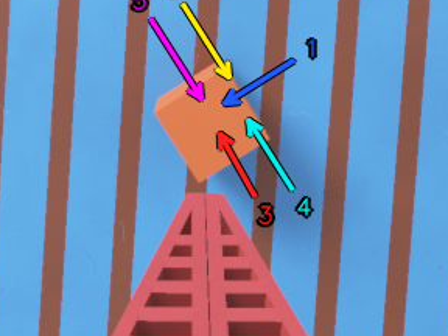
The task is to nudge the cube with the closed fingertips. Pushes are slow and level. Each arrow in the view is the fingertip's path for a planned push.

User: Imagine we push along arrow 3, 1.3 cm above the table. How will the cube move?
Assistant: It slides along with almost no turn.
